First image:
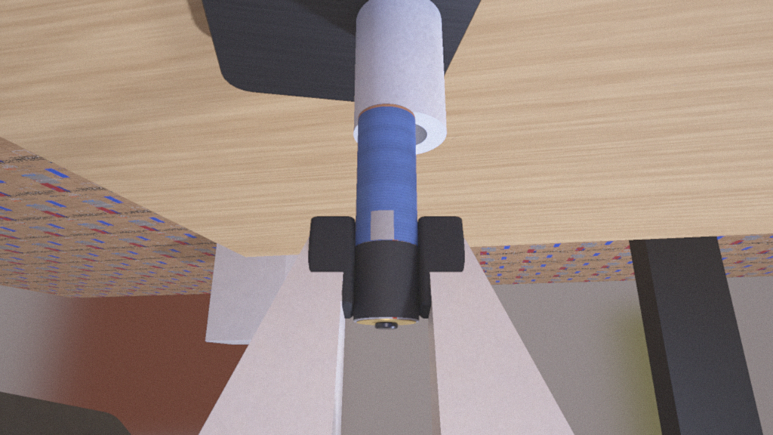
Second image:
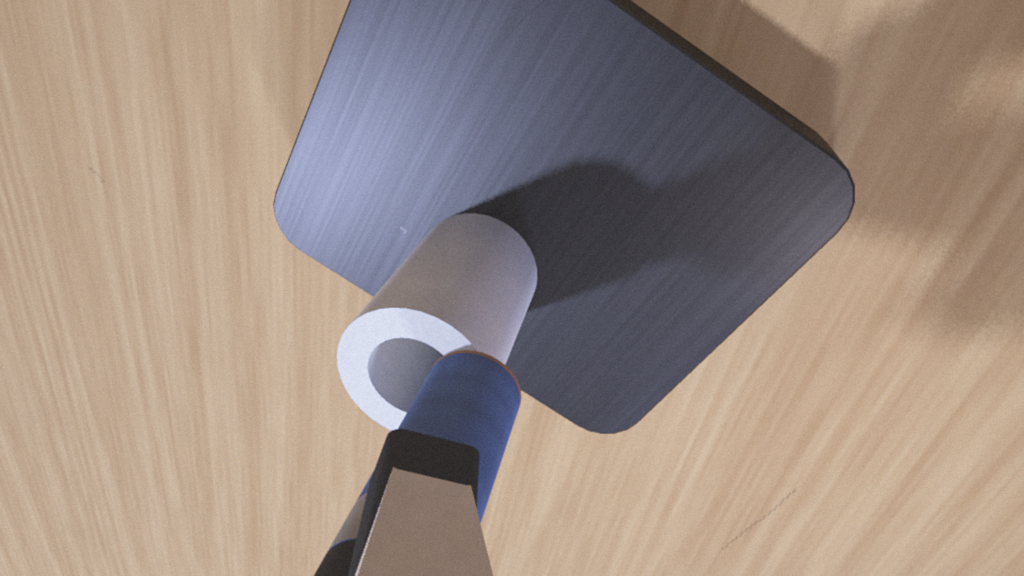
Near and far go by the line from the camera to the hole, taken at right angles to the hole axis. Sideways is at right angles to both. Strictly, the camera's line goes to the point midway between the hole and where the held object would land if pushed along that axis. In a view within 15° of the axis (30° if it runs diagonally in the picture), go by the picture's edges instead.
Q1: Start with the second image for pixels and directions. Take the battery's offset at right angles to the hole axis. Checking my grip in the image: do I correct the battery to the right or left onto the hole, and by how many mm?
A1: Left, 9.2 mm
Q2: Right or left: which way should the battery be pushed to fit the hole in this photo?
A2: It should be pushed to the left.
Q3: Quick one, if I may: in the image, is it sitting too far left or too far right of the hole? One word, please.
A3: right
